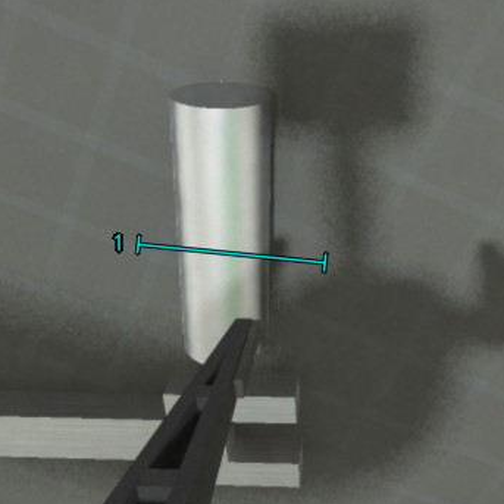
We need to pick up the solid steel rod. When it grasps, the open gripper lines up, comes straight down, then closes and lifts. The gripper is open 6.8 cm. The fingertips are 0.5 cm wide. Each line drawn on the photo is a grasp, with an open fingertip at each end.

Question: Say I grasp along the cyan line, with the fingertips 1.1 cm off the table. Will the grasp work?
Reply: Yes.
